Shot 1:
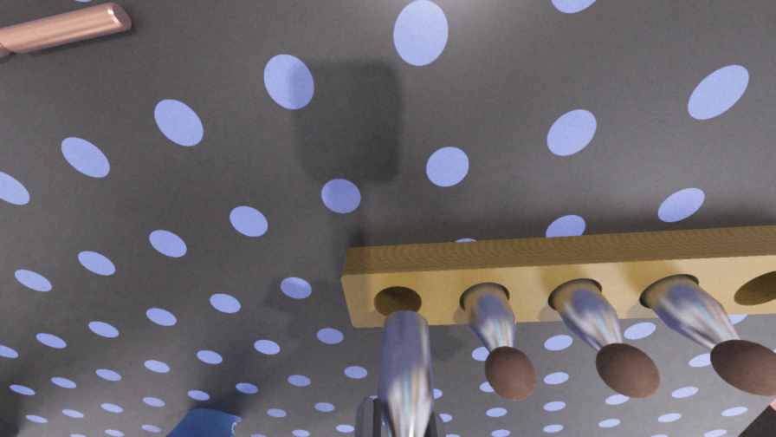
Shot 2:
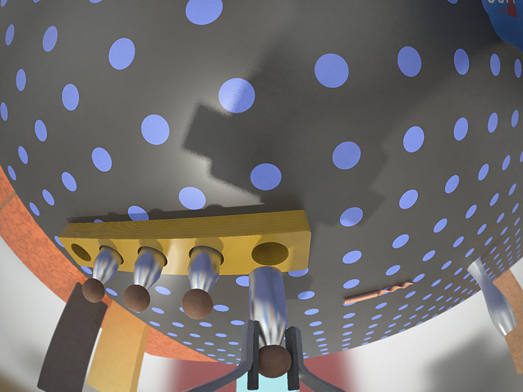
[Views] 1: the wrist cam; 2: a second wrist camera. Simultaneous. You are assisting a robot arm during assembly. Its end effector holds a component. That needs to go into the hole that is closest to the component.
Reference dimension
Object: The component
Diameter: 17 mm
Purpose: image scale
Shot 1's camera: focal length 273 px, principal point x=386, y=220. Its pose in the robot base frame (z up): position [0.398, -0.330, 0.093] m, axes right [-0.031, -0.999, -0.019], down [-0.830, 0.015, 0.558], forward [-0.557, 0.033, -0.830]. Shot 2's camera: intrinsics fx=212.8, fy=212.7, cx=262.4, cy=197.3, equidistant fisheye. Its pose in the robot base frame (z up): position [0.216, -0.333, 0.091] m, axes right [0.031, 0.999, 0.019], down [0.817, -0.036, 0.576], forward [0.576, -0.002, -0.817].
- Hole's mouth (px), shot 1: x=397, y=303
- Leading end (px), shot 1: x=405, y=324
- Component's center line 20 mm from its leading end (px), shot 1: x=405, y=378
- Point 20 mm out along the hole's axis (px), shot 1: x=398, y=348
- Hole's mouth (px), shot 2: x=270, y=254
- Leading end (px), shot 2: x=265, y=274
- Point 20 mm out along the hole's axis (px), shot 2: x=271, y=286
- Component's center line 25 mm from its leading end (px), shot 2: x=269, y=320
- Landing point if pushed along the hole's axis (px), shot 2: x=264, y=257
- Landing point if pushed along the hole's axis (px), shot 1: x=404, y=299
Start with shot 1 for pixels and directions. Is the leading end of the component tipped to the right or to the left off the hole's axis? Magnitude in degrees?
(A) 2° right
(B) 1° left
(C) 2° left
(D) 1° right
A
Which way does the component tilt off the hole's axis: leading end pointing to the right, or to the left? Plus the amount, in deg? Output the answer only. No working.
Right, 2°
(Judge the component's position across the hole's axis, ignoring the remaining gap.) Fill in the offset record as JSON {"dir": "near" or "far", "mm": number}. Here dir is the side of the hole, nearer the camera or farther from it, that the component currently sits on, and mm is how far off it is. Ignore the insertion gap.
{"dir": "near", "mm": 2.1}
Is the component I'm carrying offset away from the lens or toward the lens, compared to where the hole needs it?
It's offset toward the lens.
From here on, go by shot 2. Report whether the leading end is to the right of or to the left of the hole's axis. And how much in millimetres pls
Left, 3.0 mm
